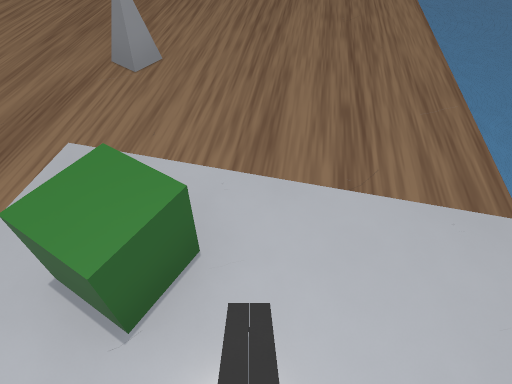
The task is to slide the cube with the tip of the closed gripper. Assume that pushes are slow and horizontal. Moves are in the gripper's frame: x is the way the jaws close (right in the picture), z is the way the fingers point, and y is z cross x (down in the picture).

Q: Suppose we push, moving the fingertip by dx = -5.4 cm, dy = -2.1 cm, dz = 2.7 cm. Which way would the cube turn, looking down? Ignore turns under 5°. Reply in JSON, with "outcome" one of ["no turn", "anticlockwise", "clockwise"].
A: {"outcome": "no turn"}

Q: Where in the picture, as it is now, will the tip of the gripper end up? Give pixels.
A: [141, 251]

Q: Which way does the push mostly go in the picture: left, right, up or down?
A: left

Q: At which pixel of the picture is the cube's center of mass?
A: [115, 235]

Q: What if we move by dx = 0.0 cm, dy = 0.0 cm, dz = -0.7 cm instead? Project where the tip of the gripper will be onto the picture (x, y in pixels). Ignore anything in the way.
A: [249, 328]

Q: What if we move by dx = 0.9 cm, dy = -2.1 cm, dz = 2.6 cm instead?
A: [266, 252]
